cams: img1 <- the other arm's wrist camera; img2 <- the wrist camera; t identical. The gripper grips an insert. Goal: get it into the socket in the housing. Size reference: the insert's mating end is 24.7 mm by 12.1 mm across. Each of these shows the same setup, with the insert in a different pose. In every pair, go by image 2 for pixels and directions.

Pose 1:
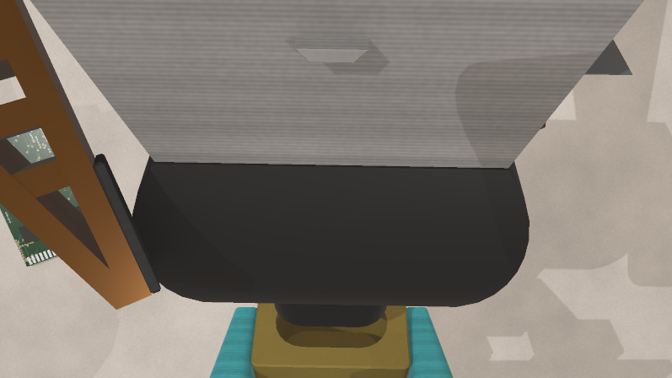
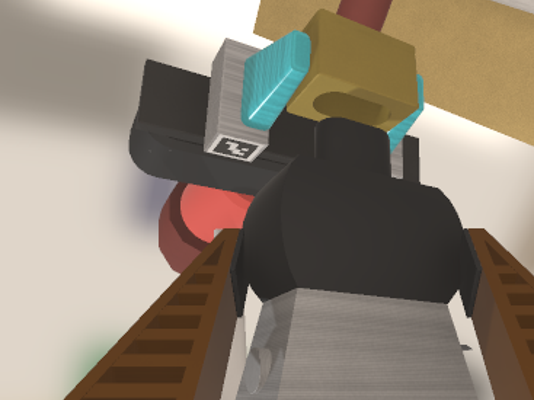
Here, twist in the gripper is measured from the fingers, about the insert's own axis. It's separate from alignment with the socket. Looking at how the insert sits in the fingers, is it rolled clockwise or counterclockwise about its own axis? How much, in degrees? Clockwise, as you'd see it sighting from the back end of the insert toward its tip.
clockwise, 30°
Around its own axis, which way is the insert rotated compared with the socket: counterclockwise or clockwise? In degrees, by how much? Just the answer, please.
0°
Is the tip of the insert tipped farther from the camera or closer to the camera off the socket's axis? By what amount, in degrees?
0°
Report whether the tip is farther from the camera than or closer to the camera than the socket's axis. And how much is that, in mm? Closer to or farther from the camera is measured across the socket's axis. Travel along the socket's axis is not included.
closer, 0.2 mm
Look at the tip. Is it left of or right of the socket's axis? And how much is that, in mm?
left, 0.1 mm
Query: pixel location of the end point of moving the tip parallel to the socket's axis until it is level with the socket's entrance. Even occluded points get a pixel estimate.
(352, 109)

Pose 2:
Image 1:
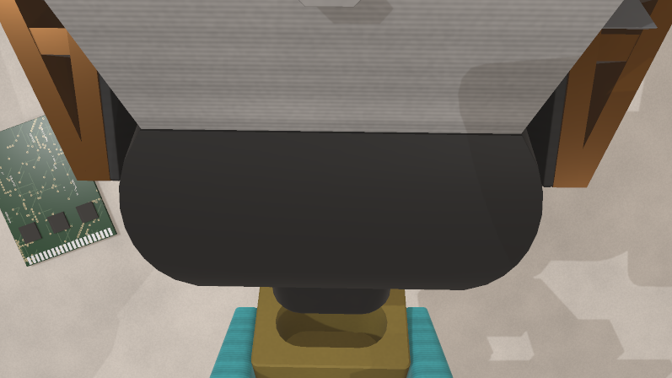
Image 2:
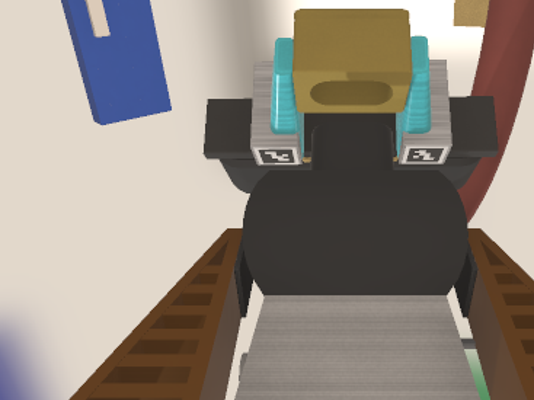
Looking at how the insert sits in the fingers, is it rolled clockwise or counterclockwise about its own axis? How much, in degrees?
0°
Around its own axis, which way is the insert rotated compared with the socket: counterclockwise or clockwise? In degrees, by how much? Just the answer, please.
0°
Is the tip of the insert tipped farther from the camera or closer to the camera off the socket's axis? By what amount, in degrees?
0°
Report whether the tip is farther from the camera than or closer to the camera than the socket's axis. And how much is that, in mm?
0.0 mm
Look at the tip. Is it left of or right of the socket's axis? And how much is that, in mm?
0.0 mm
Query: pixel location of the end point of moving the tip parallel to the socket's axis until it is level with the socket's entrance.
(351, 93)

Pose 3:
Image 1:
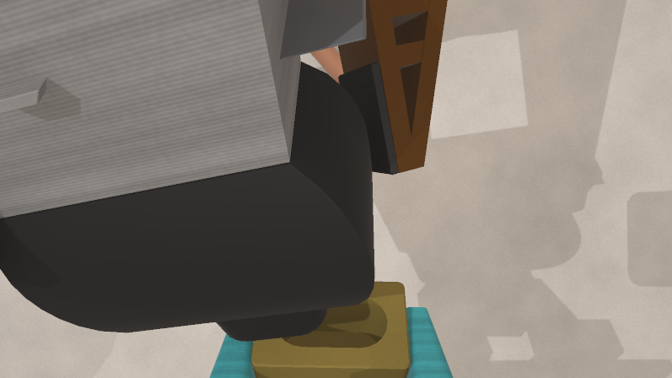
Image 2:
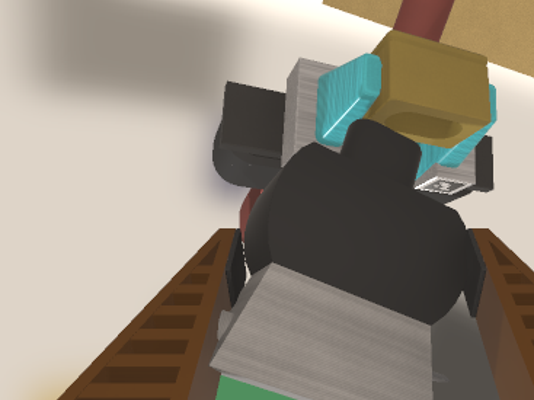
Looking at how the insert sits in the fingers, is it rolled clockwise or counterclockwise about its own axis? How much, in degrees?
clockwise, 24°
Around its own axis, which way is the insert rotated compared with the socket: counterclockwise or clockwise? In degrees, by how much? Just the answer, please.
clockwise, 1°
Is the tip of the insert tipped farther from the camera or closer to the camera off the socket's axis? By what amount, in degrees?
farther, 9°
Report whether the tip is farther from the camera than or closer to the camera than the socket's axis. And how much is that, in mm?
closer, 4.3 mm
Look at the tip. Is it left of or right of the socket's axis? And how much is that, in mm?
left, 11.6 mm
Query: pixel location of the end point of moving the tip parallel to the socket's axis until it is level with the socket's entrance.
(386, 121)
